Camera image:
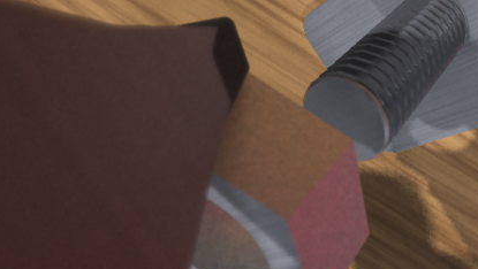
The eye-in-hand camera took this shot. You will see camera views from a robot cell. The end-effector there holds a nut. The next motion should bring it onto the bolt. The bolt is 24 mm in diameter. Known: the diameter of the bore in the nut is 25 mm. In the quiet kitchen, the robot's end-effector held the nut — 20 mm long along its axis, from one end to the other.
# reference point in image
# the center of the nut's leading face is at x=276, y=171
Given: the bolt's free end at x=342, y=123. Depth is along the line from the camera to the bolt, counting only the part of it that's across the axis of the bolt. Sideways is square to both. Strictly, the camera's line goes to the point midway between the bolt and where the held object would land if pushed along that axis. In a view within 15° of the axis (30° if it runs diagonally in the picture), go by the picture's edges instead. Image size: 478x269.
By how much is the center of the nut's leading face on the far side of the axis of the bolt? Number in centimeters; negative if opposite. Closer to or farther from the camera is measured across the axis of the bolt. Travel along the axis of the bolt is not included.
-0.07
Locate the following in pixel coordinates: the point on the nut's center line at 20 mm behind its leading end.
x=210, y=241
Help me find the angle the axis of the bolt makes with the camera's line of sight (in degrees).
45.4 degrees
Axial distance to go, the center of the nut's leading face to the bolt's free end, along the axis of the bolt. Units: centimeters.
2.33 cm
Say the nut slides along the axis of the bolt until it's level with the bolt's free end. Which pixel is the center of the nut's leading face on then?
x=334, y=112
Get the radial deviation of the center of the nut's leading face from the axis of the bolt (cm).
0.31 cm
